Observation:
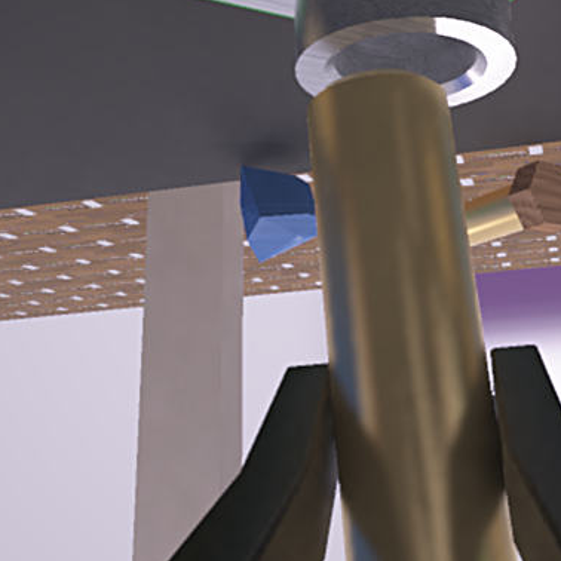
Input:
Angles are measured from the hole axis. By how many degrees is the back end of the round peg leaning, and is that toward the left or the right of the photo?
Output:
4°, toward the right.
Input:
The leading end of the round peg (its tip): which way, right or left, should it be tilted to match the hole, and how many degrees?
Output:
Right, 4°
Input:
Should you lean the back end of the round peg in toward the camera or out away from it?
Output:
away
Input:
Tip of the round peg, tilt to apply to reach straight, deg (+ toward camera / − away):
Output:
2°
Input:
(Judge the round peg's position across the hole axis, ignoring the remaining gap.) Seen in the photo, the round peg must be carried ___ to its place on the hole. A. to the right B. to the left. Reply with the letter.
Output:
A
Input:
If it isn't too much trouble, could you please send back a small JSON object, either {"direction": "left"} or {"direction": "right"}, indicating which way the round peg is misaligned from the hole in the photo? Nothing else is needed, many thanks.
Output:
{"direction": "left"}
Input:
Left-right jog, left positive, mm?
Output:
-6.0 mm
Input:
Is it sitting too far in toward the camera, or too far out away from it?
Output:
Too far in toward the camera
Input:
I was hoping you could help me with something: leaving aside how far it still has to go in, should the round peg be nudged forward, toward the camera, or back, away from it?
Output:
back
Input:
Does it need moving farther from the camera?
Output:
Yes.
